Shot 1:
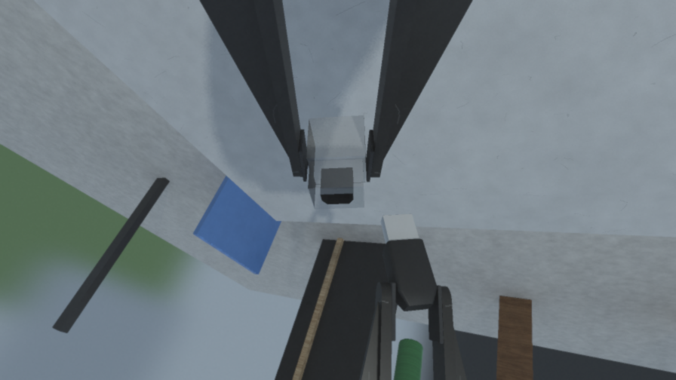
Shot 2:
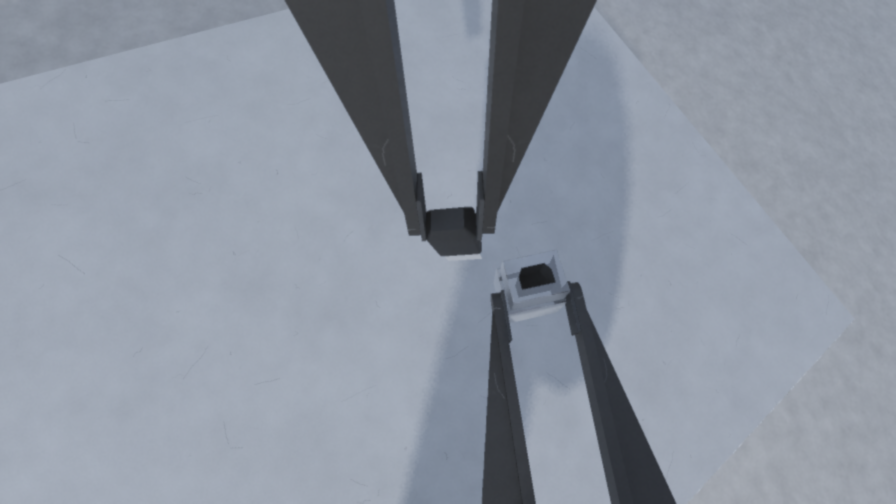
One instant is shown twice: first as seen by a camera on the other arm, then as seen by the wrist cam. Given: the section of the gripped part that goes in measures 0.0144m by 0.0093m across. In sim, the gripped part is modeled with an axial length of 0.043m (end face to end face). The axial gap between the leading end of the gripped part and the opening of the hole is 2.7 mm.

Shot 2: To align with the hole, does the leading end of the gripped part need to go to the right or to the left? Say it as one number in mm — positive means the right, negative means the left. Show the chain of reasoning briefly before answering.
Tip at (464, 249), hole at (535, 275)
Gap along the axis ≈ 2.7 mm
Pushed straight in, it lands at (464, 251)
Its miss has a component of 74.4 px to the left
Scale that way ≈ 2.36 px/mm
Offset = 74.4 / 2.36 = 31.5 mm
Final answer: +31.5

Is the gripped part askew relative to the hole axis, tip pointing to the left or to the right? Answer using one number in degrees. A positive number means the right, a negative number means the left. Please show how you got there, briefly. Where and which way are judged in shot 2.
Tip at (464, 249)
30 mm back along its center line: (453, 229)
If it were straight, that would be at (463, 221)
The difference has a component of 8.1 px to the left
At about 2.75 px/mm, that's 8.1 / 2.75 = 2.9 mm
Its back end leans asin(2.9 / 30) = 6° that way, so its tip points to the right
Final answer: +6

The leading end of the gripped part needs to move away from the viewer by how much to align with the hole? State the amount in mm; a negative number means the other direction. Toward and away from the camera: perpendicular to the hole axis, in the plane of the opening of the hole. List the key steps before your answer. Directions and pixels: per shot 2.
Shot 2: tip at (464, 249), hole at (535, 275)
Shot 1: tip at (395, 219), hole at (337, 199)
Let g be the gap along the axis, d the offset away from shot 2's camera, and s the offset to the right in shot 2
s ≈ -31.5 mm
In shot 2 it looks -3.4 mm out along the axis: 0.31 g + 0.91 d + 0.26 s = -3.4
In shot 1 it looks 9.5 mm out along the axis: 0.87 g + 0.47 d - 0.17 s = 9.5
Solving: g = 2.4 mm, d = 4.5 mm
Final answer: -4.5

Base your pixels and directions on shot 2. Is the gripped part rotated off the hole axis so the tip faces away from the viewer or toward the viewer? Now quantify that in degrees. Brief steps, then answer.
Tip at (464, 249)
30 mm back along its center line: (453, 229)
If it were straight, that would be at (463, 221)
The difference has a component of 9.4 px toward the viewer
At about 2.58 px/mm, that's 9.4 / 2.58 = 3.6 mm
Its back end leans asin(3.6 / 30) = 7° that way, so its tip points away from the viewer
Final answer: away, 7°

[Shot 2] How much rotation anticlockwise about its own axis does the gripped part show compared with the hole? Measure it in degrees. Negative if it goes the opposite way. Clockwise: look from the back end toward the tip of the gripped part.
-11

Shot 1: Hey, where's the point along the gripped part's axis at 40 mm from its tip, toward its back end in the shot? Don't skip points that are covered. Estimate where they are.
(416, 301)

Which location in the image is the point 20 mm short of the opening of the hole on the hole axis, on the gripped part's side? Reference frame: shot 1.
(336, 240)

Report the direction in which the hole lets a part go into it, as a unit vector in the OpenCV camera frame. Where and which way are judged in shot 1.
[0.01, -0.86, 0.52]

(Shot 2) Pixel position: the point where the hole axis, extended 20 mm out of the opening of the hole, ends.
(543, 261)

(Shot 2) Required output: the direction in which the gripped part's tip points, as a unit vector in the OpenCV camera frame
[0.17, 0.23, 0.96]

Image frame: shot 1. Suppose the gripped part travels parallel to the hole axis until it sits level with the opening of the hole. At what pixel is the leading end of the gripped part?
(394, 214)

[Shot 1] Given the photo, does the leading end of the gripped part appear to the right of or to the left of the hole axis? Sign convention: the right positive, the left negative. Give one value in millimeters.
+26.6

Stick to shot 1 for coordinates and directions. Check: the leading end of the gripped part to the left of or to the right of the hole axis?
right
